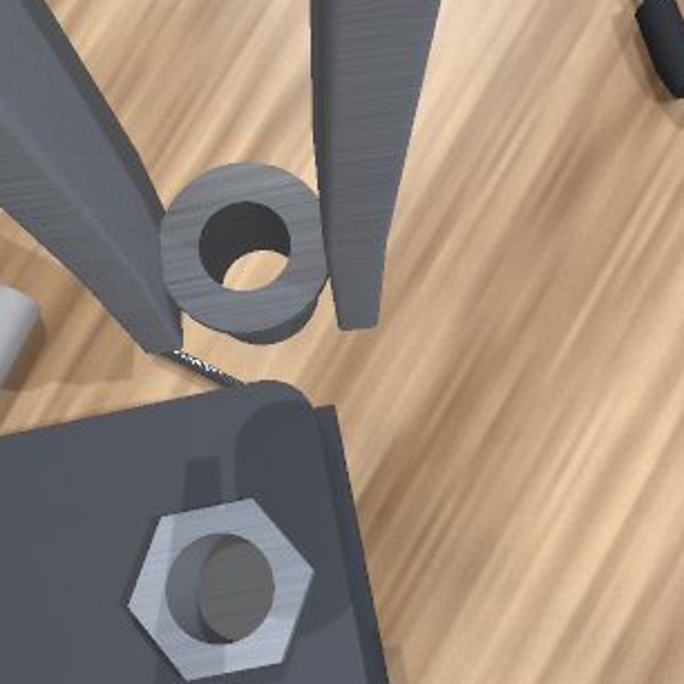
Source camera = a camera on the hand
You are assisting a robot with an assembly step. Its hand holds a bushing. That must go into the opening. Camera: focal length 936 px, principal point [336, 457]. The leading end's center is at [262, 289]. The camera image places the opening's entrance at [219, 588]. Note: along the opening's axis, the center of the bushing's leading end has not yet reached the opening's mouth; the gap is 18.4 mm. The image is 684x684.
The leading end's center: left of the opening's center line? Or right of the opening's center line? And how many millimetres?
Right, 9.9 mm
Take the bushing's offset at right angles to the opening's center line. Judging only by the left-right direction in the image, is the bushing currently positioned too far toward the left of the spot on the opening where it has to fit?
No
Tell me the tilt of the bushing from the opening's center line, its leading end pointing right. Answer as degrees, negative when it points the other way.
-3
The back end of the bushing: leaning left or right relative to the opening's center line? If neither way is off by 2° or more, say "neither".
Right
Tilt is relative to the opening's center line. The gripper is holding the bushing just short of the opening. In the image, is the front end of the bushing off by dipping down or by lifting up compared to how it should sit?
up
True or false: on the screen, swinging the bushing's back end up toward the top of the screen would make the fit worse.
False
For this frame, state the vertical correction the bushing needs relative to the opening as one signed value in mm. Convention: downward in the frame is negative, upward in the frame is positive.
-45.1 mm
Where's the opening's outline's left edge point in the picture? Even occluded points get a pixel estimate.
[165, 588]
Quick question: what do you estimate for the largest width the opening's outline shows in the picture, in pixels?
112 px
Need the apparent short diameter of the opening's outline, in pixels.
108 px
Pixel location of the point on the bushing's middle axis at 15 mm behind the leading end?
[248, 255]
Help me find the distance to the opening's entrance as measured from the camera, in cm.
15.9 cm
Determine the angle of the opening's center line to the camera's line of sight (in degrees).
13°
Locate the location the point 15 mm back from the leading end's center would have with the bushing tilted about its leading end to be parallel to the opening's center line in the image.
[243, 252]
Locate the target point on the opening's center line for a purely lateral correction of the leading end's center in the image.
[191, 584]
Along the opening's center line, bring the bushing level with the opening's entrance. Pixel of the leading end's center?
[281, 325]
